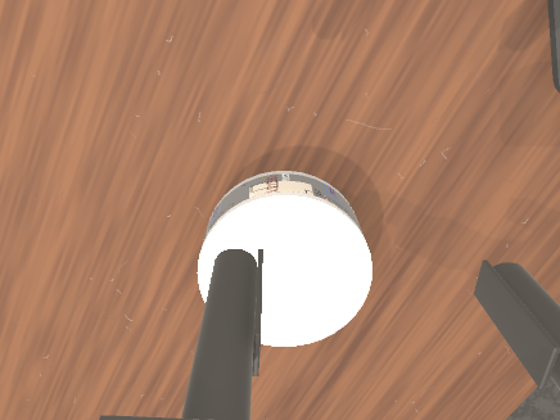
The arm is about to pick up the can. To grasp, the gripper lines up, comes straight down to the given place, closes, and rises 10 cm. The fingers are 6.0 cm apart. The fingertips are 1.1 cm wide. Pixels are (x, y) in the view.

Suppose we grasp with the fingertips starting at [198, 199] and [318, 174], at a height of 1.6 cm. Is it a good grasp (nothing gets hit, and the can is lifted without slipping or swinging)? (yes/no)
no
